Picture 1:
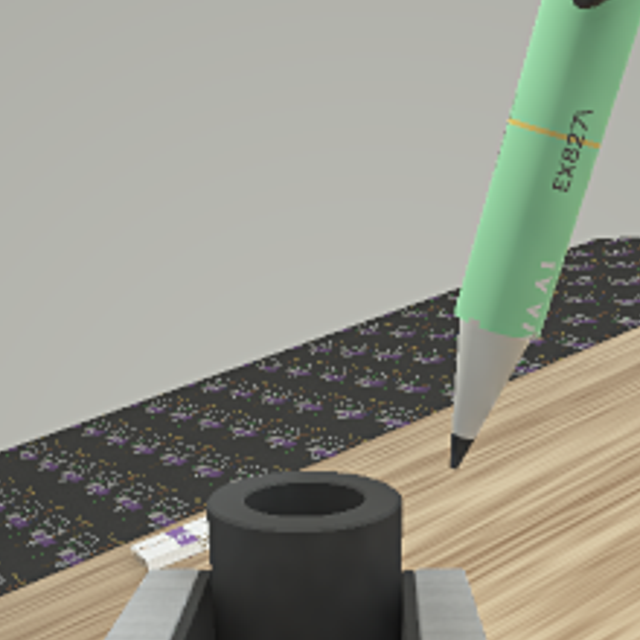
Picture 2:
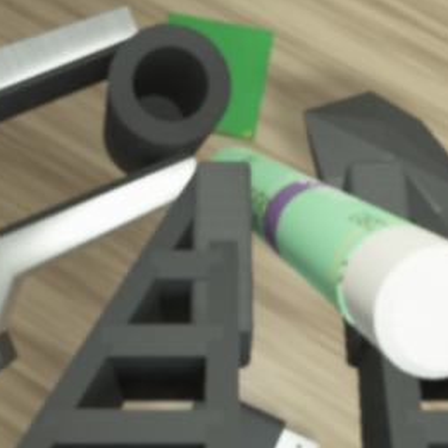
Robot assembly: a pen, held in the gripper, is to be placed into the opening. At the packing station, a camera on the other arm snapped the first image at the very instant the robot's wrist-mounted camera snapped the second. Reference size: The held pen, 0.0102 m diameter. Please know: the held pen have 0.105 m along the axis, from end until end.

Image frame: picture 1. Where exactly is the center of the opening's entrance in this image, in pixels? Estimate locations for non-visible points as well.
[304, 496]

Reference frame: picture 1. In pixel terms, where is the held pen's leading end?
[453, 468]

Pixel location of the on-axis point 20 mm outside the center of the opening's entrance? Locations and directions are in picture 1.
[300, 332]

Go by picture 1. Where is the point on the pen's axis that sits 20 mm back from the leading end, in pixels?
[501, 309]

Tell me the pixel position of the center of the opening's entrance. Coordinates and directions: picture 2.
[170, 83]

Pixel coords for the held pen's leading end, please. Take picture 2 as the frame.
[218, 164]

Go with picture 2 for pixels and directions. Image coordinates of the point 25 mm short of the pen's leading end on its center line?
[243, 181]

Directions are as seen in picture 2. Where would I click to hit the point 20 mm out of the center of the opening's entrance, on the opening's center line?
[182, 55]

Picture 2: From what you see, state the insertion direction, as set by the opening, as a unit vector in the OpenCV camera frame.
[-0.16, 0.09, 0.98]

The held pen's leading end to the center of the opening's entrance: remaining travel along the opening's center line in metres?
0.0032 m

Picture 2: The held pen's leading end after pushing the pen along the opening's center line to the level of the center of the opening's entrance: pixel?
[216, 167]

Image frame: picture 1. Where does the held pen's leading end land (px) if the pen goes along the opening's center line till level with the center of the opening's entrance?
[452, 493]

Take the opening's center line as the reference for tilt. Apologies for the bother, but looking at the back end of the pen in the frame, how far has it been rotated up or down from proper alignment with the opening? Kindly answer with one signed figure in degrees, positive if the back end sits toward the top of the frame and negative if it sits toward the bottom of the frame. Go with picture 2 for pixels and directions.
-15°

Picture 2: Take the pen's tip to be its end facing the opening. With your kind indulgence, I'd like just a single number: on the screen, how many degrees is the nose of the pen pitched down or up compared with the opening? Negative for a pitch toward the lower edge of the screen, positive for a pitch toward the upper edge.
+15°

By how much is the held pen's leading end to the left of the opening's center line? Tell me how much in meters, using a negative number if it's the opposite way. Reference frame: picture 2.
-0.0089

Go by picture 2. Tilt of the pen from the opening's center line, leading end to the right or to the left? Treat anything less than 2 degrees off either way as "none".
none

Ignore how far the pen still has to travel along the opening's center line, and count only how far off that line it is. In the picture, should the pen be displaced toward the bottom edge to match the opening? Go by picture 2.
No

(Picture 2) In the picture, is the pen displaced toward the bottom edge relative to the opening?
Yes

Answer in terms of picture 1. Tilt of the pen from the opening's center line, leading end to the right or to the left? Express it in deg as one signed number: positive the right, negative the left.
-14
